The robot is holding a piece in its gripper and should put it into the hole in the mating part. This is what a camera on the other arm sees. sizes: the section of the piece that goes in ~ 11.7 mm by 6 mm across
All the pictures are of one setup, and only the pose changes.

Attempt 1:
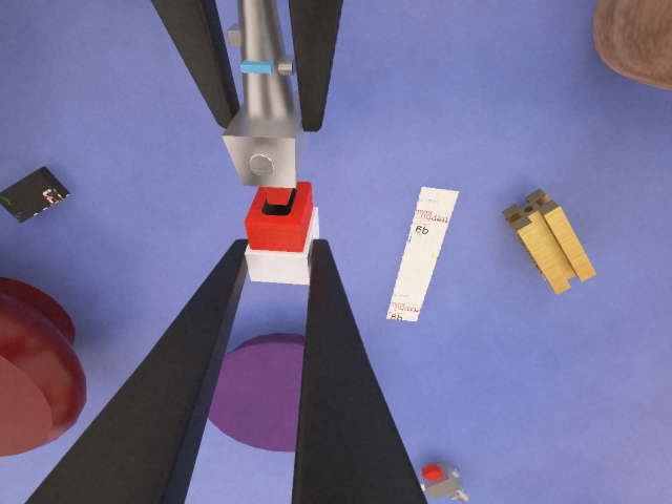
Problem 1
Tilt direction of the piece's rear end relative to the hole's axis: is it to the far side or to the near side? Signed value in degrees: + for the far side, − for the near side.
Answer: 0

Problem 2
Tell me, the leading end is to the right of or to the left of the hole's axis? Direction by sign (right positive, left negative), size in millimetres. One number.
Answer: +0.8

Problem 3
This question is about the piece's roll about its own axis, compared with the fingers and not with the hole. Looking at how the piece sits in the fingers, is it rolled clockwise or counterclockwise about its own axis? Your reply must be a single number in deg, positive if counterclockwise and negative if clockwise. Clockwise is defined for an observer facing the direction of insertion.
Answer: 0

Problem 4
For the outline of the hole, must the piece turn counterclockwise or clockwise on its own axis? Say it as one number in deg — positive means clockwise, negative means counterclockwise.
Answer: 0

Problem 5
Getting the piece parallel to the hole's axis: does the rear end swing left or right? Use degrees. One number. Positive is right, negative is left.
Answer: 0

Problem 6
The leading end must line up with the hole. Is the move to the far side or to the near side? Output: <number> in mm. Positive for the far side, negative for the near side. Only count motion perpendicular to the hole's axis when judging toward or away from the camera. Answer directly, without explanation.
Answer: 0.0

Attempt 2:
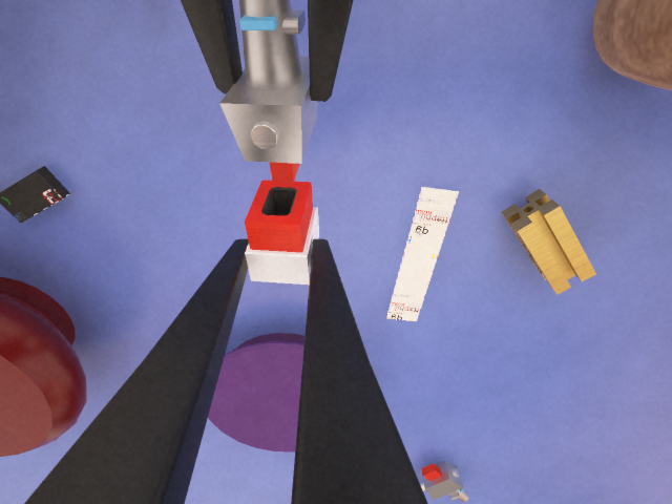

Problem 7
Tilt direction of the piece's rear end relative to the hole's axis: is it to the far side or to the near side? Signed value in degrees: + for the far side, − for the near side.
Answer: -2

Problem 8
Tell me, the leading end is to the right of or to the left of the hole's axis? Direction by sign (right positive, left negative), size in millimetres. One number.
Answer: +3.2

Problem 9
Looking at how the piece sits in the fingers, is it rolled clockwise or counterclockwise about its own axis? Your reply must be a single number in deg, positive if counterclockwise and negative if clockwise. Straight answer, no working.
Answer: -1

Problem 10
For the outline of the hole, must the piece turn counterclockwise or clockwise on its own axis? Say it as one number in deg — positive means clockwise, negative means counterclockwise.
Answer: -1

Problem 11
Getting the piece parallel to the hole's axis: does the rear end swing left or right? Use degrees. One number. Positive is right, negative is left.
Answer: +1

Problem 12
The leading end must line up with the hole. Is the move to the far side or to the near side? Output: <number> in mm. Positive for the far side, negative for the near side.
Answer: +3.8

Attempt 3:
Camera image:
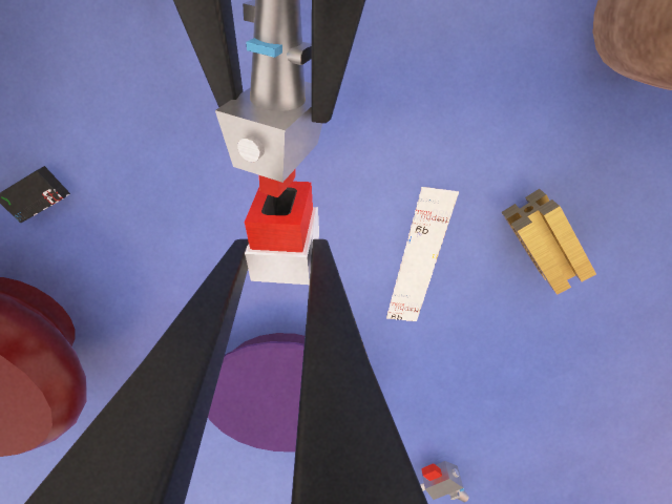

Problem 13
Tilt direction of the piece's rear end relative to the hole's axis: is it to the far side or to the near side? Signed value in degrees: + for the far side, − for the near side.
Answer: -2

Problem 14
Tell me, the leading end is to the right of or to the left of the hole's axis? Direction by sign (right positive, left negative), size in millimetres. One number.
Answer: +0.1

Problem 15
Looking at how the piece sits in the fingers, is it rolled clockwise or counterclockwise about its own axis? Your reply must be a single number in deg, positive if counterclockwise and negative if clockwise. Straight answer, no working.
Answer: -16

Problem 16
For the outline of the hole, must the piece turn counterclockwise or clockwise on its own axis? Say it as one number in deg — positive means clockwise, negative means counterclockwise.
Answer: -16

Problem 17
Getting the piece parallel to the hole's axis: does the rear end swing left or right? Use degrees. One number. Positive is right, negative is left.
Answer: -6

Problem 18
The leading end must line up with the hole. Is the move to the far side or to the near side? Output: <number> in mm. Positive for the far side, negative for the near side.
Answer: +2.1

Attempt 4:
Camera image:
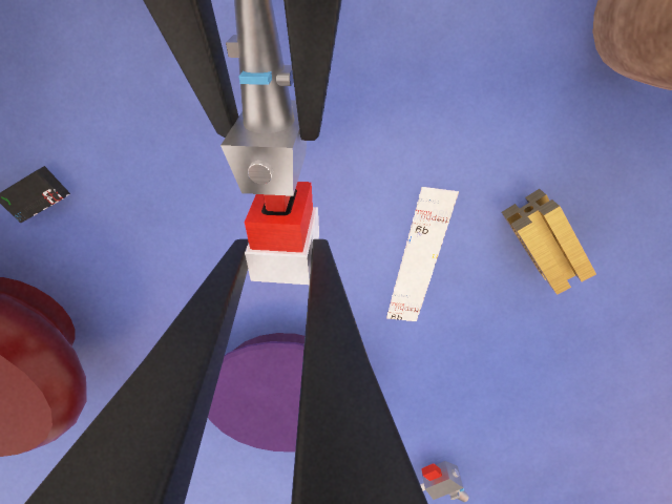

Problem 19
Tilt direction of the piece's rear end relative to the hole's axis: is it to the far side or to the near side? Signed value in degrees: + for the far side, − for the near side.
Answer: 0

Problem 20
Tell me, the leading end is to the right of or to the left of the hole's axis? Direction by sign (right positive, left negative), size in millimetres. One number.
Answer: 0.0

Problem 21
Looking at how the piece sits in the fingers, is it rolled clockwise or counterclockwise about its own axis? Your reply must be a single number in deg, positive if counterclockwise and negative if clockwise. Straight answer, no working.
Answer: 0

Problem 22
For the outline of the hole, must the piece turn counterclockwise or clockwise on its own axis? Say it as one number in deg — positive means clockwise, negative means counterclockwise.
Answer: 0

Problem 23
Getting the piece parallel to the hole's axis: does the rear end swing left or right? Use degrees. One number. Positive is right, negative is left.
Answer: 0

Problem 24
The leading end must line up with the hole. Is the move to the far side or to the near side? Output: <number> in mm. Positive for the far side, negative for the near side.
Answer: 0.0

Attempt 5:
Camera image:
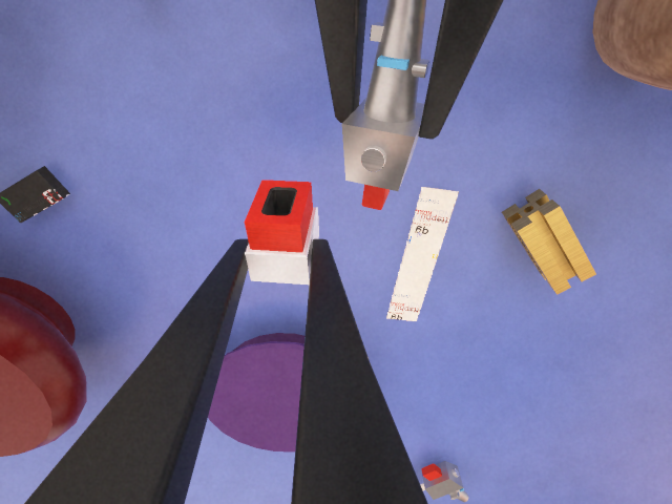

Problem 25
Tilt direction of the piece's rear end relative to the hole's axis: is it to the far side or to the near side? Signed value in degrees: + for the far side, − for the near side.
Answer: +6

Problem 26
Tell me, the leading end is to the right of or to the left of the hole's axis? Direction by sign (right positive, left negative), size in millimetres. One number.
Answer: +28.9

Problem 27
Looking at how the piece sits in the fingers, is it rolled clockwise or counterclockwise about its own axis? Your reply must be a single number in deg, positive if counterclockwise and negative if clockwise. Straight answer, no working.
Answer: 0

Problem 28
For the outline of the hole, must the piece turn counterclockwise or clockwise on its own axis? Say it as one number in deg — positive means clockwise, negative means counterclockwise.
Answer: -12

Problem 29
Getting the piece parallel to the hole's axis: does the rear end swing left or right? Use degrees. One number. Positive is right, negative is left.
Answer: -5

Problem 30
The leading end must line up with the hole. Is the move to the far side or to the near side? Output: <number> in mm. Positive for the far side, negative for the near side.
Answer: +3.6

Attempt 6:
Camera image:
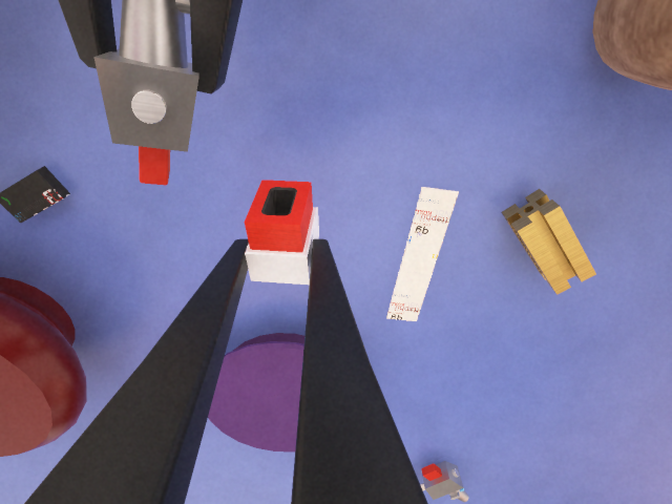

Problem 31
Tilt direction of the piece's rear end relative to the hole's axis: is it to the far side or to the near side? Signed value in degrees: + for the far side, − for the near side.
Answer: +12

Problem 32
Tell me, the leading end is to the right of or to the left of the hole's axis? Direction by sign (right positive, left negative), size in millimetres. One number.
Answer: -30.0

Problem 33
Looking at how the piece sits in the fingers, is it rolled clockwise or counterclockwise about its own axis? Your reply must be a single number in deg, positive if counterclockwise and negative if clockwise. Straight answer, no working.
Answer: +22

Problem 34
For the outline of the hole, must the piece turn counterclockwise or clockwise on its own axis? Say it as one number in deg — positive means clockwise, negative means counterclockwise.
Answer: +22

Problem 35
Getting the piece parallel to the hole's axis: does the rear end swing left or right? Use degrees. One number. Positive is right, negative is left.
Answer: -17

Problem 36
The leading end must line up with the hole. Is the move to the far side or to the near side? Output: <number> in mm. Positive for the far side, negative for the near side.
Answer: +7.6

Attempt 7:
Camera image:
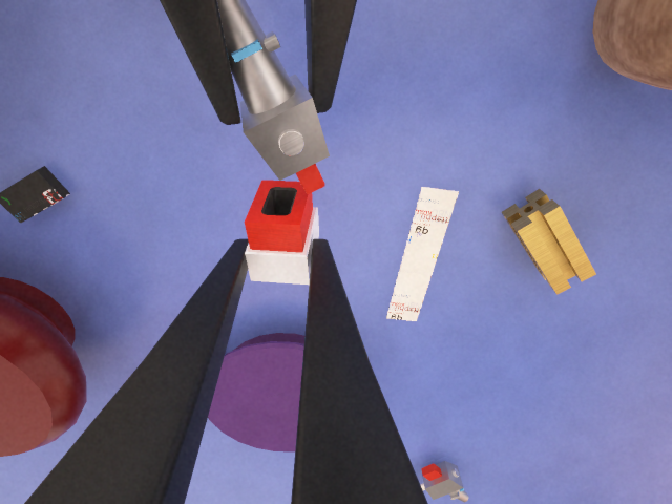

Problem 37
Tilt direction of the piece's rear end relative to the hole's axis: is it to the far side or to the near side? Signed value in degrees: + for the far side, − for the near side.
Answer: +6

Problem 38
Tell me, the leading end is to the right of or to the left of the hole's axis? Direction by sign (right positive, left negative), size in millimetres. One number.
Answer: +10.3

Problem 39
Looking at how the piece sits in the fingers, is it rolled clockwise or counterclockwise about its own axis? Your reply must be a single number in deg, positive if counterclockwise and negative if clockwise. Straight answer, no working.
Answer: -1

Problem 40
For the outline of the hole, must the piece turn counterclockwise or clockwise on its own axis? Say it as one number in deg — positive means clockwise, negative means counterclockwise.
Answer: +20

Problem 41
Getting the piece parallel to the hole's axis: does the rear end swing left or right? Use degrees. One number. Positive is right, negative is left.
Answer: +21

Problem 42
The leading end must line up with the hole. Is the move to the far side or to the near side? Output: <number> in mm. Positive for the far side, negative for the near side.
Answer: +2.4

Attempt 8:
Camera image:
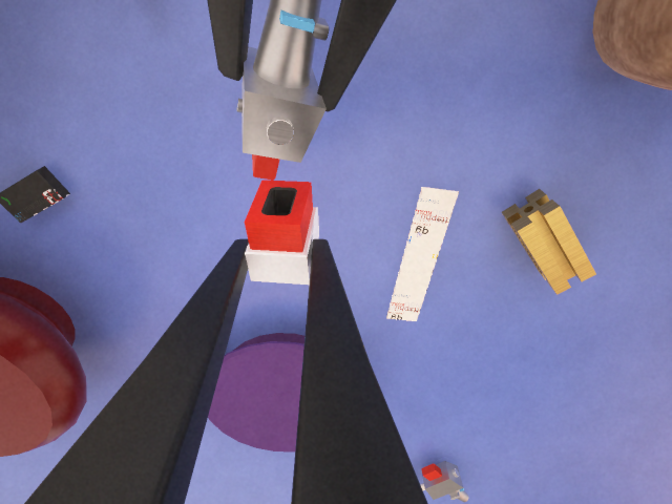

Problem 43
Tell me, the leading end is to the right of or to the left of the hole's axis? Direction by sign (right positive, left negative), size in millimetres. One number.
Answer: -3.3

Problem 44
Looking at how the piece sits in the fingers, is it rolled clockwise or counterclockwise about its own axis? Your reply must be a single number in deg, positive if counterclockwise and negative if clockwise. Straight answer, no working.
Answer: +16

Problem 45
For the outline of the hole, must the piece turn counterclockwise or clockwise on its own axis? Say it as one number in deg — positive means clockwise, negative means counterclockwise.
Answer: +16

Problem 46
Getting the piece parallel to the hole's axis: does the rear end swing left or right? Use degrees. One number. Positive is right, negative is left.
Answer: -17

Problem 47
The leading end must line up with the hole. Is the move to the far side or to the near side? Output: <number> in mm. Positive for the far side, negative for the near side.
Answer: +3.0
